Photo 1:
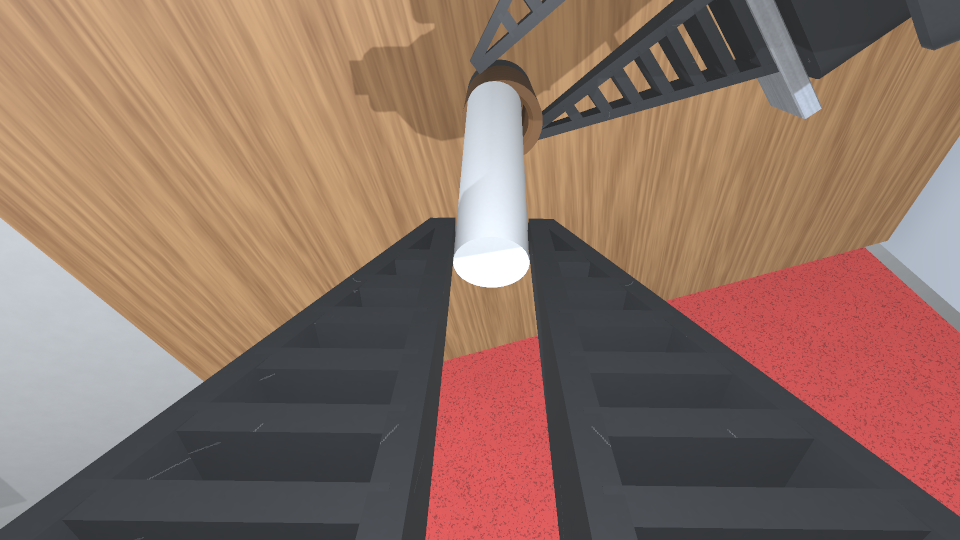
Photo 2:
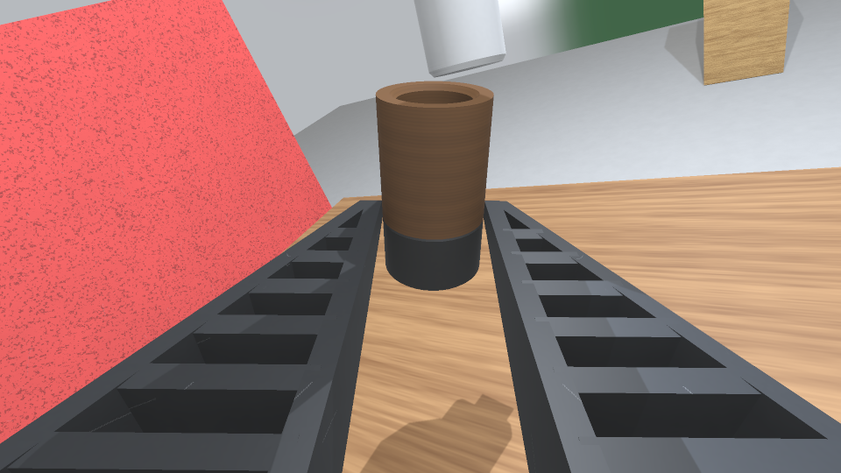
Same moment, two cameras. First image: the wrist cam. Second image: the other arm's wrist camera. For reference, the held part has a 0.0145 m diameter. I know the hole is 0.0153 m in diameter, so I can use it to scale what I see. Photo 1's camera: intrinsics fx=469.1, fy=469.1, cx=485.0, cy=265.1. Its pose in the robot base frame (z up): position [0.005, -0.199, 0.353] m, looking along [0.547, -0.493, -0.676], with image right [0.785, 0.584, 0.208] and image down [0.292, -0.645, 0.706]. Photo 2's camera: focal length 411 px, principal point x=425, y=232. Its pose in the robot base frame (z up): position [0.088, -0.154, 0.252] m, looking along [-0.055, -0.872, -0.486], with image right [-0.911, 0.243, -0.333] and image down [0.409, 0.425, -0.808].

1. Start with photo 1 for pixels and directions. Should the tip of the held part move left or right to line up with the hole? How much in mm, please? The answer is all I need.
Right, 2.4 mm
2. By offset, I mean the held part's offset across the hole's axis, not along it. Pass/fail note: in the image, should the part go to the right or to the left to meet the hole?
To the right
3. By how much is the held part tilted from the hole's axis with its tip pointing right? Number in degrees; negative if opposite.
+1
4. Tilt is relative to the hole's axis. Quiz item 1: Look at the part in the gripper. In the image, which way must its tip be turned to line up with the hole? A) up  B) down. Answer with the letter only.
B
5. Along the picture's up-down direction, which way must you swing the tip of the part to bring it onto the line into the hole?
Downward
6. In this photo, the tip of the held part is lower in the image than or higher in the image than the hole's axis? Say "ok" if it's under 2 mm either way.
Higher
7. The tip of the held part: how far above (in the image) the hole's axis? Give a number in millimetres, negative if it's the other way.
+6.0
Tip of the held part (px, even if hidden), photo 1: x=494, y=104
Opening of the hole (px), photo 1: x=502, y=122
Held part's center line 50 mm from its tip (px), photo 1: x=491, y=236
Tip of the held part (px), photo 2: x=467, y=69
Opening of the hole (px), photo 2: x=434, y=92
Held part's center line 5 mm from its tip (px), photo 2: x=462, y=40
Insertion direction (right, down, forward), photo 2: [0.00, 0.86, 0.52]
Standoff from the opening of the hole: 4.7 mm
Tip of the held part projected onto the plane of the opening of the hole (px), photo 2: x=466, y=95
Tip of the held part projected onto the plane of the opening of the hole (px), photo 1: x=494, y=101
